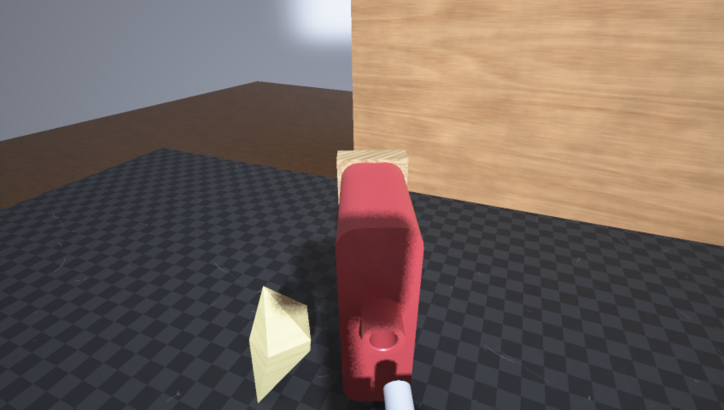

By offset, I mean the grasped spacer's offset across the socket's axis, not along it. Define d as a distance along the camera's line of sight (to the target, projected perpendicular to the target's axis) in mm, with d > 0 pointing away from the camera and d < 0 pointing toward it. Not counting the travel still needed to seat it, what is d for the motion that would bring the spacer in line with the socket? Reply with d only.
-12
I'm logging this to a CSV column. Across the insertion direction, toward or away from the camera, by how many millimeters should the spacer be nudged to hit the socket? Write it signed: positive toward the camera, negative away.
12
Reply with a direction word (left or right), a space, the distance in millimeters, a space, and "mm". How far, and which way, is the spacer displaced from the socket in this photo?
right 2 mm
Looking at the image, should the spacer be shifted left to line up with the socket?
Yes
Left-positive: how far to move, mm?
2 mm
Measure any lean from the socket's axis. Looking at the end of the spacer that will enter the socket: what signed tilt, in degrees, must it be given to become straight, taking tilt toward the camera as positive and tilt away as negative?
-5°
